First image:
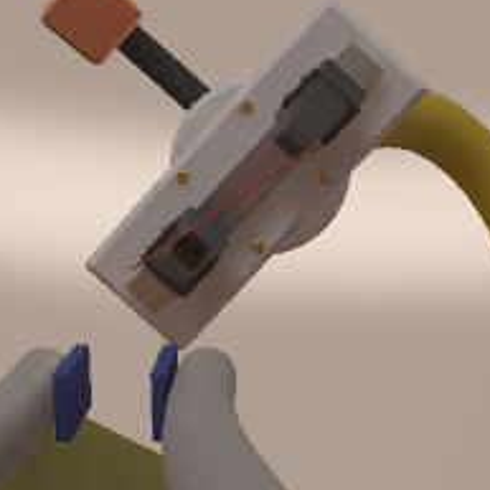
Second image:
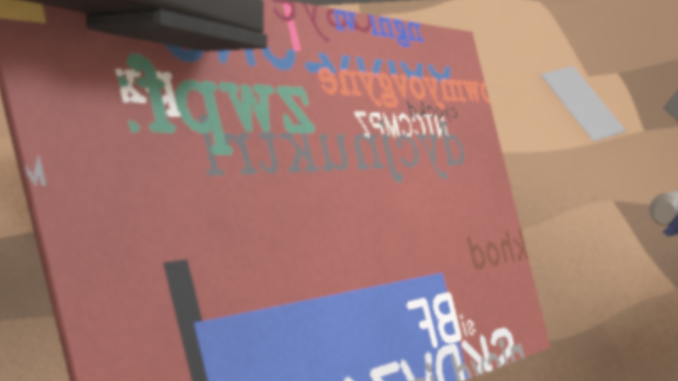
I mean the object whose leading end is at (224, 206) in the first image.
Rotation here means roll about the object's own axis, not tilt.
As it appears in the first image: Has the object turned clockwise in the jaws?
yes
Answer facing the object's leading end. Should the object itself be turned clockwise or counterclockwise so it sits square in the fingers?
counterclockwise
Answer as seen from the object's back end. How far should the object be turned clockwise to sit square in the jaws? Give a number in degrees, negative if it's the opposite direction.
13
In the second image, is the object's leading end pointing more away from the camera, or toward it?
away
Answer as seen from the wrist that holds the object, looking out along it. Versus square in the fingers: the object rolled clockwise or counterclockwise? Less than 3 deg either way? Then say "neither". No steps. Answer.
counterclockwise
